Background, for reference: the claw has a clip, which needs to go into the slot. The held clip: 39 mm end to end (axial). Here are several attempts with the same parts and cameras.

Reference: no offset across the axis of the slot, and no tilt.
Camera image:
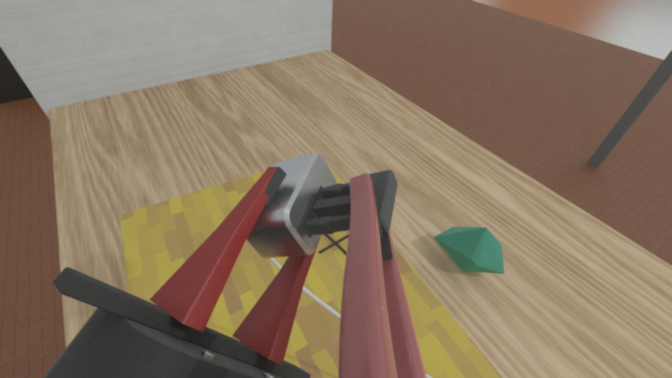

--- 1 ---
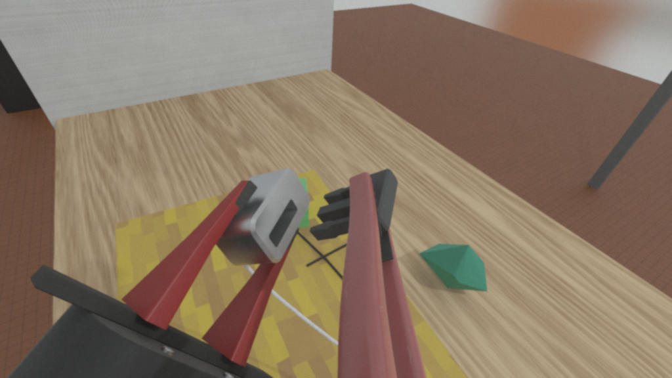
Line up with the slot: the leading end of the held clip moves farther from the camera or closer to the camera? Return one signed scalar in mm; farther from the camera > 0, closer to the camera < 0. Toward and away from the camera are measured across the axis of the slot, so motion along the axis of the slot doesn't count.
-0.5

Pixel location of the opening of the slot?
[284, 221]

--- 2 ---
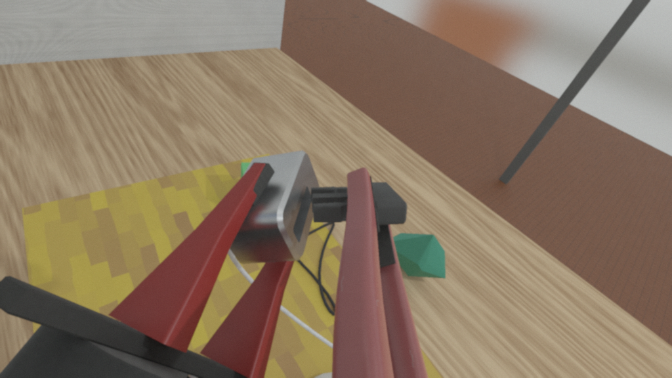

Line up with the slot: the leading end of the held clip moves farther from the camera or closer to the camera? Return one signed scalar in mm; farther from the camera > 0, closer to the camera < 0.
3.3

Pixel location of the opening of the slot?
[303, 212]

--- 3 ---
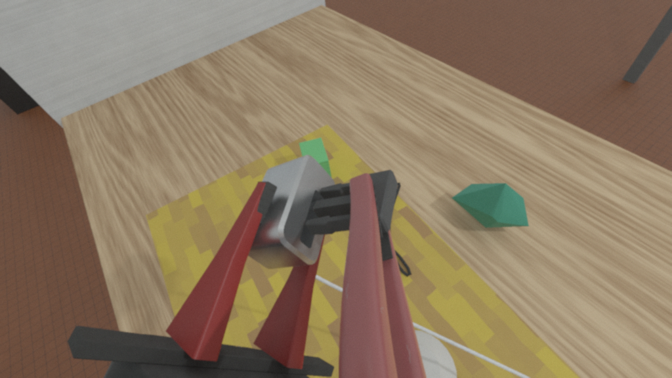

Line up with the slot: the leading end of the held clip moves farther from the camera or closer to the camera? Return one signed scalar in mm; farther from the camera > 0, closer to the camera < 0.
-3.2

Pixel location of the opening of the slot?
[313, 217]

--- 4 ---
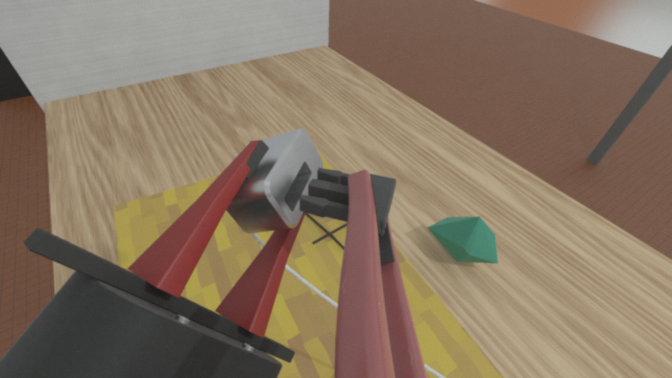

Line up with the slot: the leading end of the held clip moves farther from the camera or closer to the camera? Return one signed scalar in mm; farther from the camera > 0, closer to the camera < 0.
3.7

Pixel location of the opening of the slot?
[298, 185]

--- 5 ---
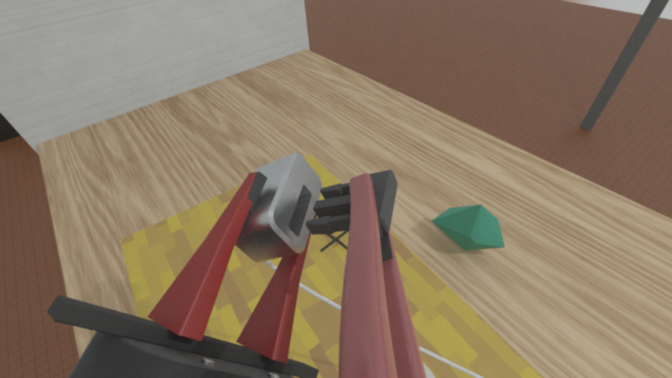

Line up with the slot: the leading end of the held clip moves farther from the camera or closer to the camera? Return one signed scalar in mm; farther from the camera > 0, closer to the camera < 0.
-1.0

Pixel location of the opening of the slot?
[301, 209]
